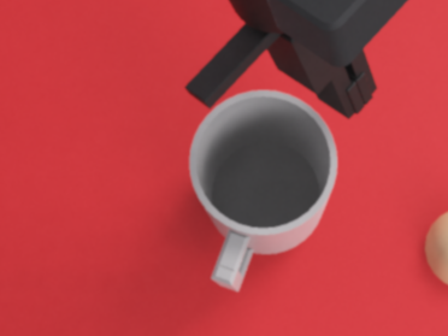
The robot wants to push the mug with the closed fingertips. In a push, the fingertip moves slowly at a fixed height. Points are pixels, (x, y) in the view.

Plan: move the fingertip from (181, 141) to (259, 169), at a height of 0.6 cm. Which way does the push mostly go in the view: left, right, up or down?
right

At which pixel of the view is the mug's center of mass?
(261, 192)

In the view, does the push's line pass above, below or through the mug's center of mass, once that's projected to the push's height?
Above it

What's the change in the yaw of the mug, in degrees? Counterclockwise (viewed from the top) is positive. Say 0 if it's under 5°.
-22
